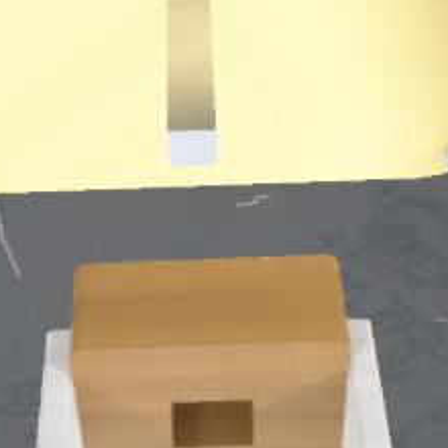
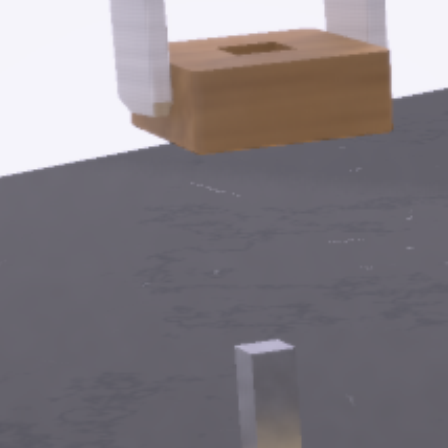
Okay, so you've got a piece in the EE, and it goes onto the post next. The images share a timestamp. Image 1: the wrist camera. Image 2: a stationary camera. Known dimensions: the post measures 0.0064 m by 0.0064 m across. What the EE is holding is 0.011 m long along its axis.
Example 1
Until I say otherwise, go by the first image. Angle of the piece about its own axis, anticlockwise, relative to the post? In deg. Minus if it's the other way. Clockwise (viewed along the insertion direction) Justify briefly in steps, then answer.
Across its leading end, its midline runs from x=84, y=341 to x=333, y=332
Matched to the post, that would run from x=84, y=341 to x=333, y=332
So it's rolled about 0°
So: 0

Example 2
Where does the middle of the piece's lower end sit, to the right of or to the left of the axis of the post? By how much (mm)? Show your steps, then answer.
Leading end at x=209, y=336, post at x=192, y=148
Gap along the axis ≈ 29.8 mm
Pushed straight on, it lands at x=202, y=147
Its miss has a component of 10.2 px to the right
Scale that way ≈ 7.67 px/mm
Offset = 10.2 / 7.67 = 1.3 mm
So: 1.3 mm right

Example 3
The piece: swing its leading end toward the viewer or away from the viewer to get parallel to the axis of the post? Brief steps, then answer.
Leading end at x=209, y=336
10 mm back along its center line: x=212, y=418
If it were straight, that would be at x=211, y=415
The difference has a component of 2.5 px away from the viewer
At about 5.72 px/mm, that's 2.5 / 5.72 = 0.4 mm
Its tail end leans asin(0.4 / 10) = 2° that way, so its leading end points toward the viewer
So: away

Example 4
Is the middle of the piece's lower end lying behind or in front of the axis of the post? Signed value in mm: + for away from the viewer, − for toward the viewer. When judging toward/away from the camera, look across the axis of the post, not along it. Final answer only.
-0.1
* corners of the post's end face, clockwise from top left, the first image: x=166, y=131, x=216, y=129, x=217, y=165, x=168, y=166
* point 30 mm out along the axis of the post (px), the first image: x=197, y=339
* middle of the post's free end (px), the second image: x=264, y=346
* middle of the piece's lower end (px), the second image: x=259, y=128
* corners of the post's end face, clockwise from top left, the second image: x=234, y=345, x=278, y=339, x=295, y=347, x=251, y=354
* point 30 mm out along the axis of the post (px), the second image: x=250, y=127
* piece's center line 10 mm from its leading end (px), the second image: x=255, y=54
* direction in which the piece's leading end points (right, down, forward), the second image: [0.05, 0.96, 0.26]
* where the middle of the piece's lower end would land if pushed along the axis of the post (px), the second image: x=273, y=345
